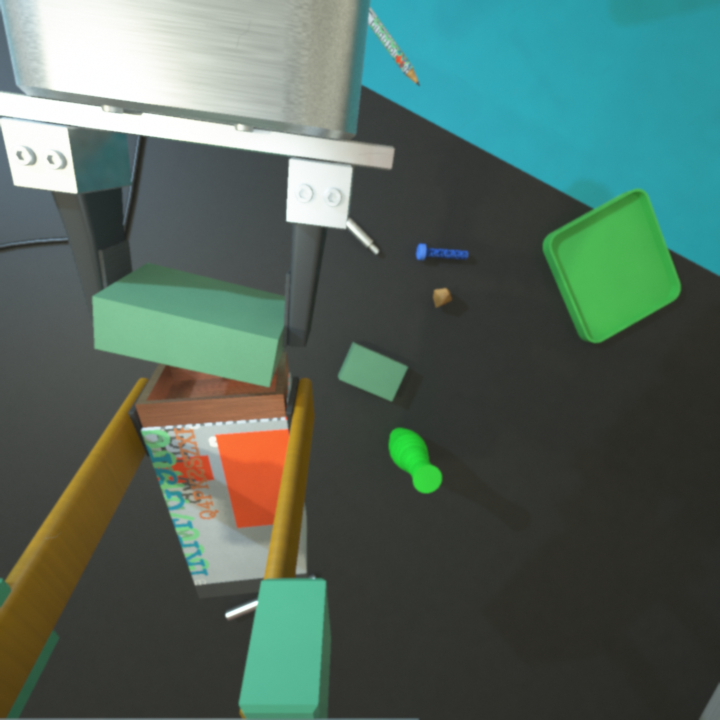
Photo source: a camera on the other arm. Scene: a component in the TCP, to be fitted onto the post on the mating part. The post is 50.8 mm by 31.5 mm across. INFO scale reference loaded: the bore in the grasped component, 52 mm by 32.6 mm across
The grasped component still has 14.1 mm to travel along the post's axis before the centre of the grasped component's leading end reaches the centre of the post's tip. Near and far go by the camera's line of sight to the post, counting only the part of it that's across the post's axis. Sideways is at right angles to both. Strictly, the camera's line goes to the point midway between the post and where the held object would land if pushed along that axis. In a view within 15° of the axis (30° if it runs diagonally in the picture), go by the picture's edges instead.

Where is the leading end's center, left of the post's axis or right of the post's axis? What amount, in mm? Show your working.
Leading end at (202, 344), post at (218, 375)
Gap along the axis ≈ 14.1 mm
Pushed straight on, it lands at (210, 376)
Its miss has a component of 8.0 px left
Scale that way ≈ 2.76 px/mm
Offset = 8.0 / 2.76 = 2.9 mm
So: Left, 2.9 mm
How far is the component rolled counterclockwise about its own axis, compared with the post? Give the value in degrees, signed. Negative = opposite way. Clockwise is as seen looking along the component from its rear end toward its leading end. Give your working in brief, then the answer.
Across its leading end, its midline runs from (123, 326) to (279, 361)
Matched to the post, that would run from (119, 330) to (280, 357)
So it's rolled about 7° clockwise
So: -7
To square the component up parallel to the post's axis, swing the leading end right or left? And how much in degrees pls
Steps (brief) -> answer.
Leading end at (202, 344)
10 mm back along its center line: (205, 319)
If it were straight, that would be at (197, 319)
The difference has a component of 7.6 px right
At about 2.99 px/mm, that's 7.6 / 2.99 = 2.5 mm
Its rear end leans asin(2.5 / 10) = 14° that way, so its leading end points left
So: Right, 14°
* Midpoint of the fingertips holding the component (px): (206, 328)
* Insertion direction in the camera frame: [0.01, 0.86, 0.51]
